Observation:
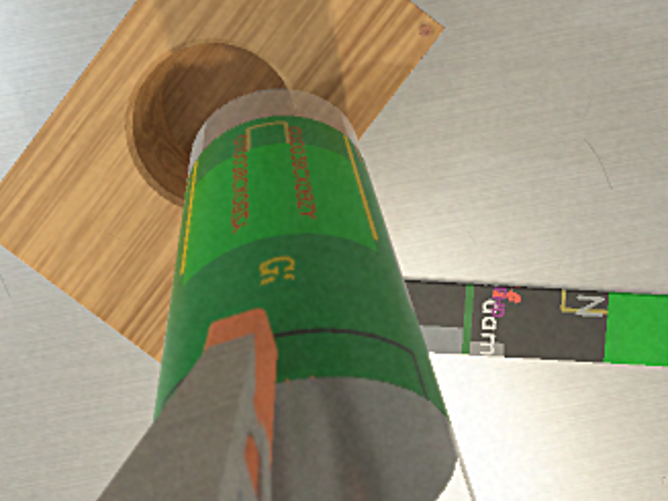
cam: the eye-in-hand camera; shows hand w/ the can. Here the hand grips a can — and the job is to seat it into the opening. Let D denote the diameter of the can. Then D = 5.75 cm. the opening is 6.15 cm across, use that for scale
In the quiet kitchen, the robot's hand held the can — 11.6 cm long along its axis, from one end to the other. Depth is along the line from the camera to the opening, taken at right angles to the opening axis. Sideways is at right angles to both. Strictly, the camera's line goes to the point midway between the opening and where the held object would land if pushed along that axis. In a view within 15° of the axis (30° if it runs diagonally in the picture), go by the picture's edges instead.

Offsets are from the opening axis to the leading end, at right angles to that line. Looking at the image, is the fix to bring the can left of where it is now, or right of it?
The fix is to bring it left.
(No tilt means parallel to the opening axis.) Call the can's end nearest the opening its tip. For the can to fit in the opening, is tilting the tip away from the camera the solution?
Yes
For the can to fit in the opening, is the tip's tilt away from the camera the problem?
No
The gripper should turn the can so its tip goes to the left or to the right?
So the tip goes to the right.
